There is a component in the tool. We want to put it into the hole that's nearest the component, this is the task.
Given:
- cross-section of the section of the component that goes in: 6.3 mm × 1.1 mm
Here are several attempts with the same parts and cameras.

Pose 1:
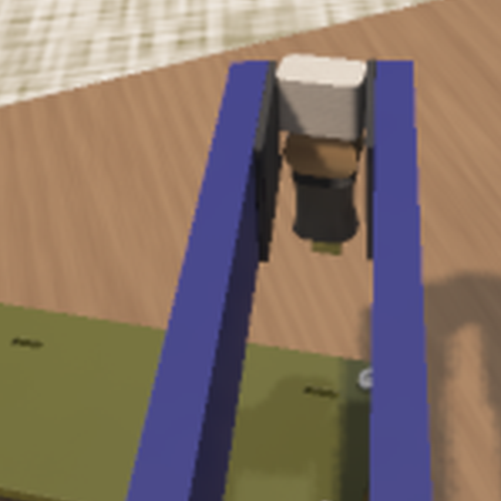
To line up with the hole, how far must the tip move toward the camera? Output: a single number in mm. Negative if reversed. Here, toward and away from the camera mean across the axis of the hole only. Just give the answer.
9.0
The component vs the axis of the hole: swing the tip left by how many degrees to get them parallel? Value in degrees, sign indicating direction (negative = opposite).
-2
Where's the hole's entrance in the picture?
(321, 391)

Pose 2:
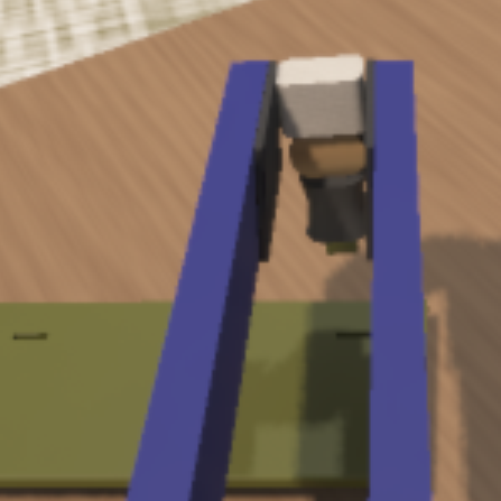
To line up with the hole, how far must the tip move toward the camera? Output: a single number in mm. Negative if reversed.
4.7
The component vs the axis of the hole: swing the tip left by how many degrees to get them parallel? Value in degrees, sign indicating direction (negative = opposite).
3
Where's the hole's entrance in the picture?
(353, 334)

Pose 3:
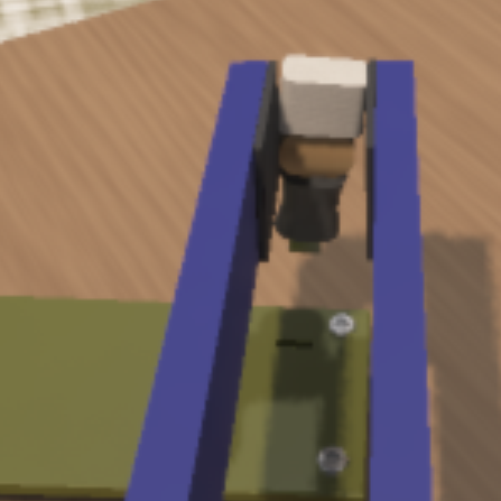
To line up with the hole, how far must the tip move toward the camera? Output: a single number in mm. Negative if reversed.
10.4
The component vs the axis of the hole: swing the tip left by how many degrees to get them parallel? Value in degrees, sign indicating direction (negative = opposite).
-4
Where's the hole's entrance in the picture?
(294, 343)

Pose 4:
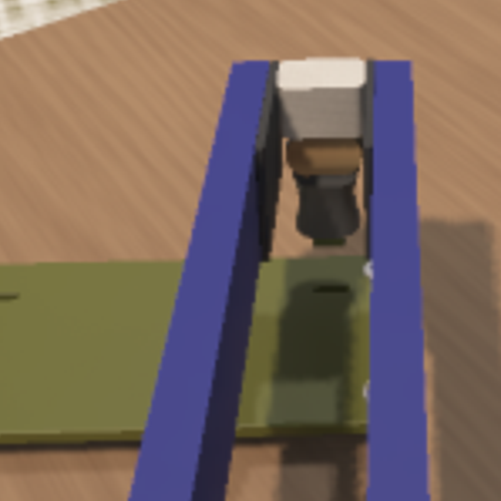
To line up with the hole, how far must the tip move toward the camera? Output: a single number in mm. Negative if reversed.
3.2
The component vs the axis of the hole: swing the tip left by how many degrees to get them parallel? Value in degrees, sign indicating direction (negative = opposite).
1
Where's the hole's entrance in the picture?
(331, 288)

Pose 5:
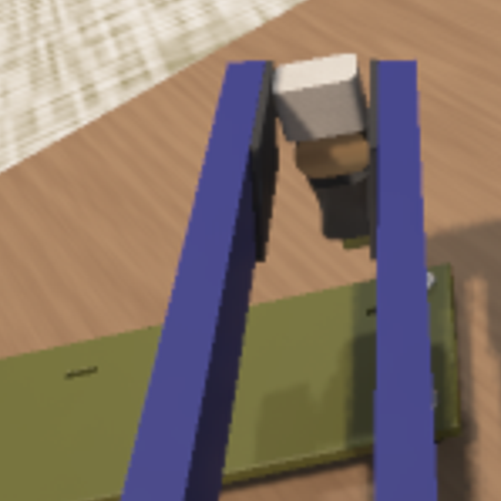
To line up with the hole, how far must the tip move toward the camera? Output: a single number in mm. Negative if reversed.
-1.3
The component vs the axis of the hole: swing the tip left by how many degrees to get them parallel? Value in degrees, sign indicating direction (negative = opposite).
-3
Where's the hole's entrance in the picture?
(382, 308)
